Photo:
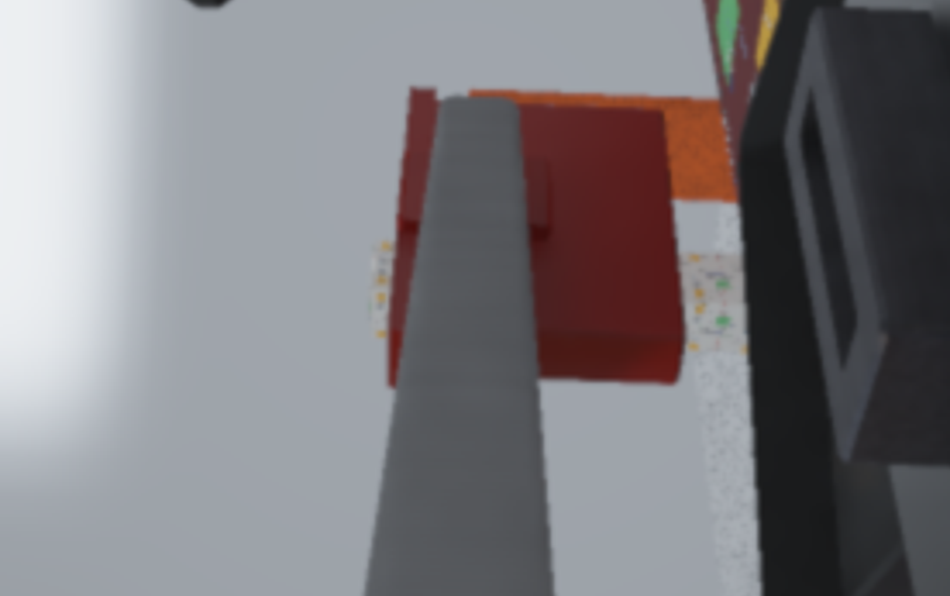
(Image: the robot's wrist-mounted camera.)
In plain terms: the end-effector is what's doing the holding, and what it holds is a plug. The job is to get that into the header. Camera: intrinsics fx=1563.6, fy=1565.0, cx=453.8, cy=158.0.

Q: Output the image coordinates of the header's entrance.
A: (825, 219)

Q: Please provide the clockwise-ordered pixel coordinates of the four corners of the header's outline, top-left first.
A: (811, 81), (858, 321), (842, 375), (798, 136)

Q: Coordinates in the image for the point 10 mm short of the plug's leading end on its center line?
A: (526, 232)

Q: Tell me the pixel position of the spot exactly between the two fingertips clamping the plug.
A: (475, 193)

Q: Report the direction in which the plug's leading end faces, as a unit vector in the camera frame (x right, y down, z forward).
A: [1.00, 0.04, -0.01]

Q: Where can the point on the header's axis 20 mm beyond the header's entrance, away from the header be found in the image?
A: (540, 208)

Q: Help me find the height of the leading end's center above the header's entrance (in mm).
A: 11.0

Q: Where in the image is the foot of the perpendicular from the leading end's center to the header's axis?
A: (669, 213)

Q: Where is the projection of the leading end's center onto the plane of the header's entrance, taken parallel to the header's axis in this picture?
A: (830, 244)

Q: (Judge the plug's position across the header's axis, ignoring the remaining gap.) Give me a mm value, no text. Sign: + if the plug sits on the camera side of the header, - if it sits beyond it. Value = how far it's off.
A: 1.6

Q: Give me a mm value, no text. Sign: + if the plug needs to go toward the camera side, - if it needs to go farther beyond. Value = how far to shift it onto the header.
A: -1.6

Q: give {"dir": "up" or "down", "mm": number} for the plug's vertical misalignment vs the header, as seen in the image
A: {"dir": "down", "mm": 1.7}

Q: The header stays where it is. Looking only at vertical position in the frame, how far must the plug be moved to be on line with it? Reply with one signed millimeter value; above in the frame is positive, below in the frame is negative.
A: +1.7 mm

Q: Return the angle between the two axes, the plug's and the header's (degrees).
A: 0
